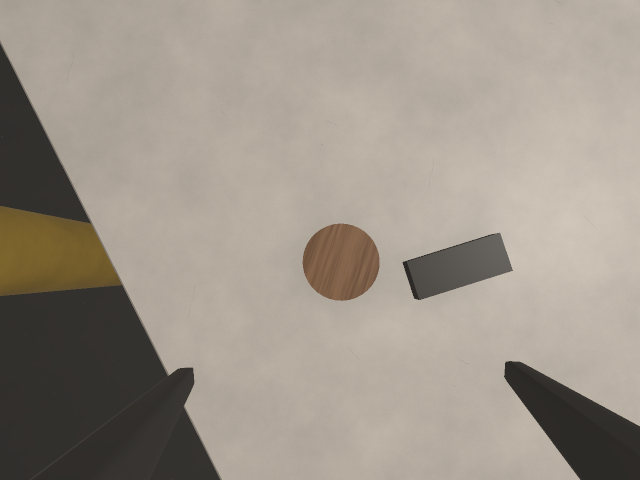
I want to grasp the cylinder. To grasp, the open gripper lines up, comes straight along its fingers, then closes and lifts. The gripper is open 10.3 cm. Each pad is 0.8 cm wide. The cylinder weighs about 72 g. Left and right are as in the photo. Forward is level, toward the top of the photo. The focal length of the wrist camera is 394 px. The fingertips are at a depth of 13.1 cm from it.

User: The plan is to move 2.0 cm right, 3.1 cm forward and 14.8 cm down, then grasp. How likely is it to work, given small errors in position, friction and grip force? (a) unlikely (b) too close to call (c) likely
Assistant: c

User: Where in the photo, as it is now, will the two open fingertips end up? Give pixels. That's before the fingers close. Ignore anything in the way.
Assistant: [288, 273] and [433, 271]

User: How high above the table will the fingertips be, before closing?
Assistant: 3.8 cm

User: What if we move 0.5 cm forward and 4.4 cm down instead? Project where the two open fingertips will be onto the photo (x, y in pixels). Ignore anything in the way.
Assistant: [225, 336] and [457, 332]
